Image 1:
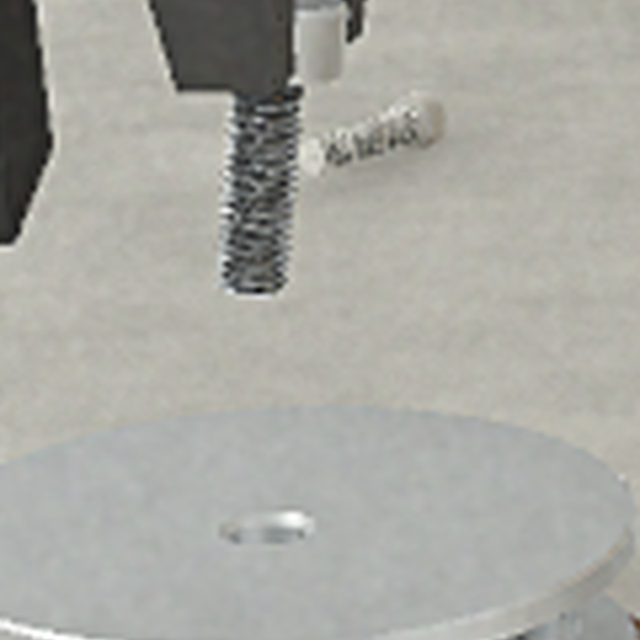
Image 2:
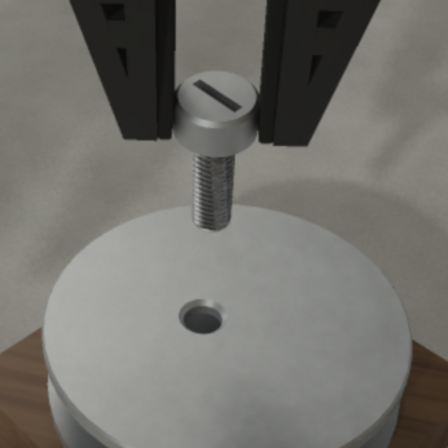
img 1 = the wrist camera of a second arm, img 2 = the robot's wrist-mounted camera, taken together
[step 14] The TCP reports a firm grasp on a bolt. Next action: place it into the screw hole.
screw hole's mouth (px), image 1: (266, 528)
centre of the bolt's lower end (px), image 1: (250, 287)
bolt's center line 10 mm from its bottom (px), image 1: (260, 166)
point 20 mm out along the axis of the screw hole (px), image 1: (252, 292)
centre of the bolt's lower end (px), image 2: (211, 218)
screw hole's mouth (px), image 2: (203, 316)
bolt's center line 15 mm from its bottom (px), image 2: (214, 144)
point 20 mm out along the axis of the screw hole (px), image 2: (206, 221)
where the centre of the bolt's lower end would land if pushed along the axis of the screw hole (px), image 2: (207, 314)
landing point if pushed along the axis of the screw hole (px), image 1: (264, 525)
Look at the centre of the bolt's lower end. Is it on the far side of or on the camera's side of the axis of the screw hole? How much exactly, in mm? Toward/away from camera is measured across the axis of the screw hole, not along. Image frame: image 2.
0.4 mm to the far side
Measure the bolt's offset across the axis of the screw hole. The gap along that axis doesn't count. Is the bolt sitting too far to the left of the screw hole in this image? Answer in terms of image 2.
No
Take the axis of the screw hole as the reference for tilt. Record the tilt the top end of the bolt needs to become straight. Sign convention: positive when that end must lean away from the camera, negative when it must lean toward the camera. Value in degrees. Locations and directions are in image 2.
9°
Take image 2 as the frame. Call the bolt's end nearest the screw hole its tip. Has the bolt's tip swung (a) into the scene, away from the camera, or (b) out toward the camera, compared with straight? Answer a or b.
a
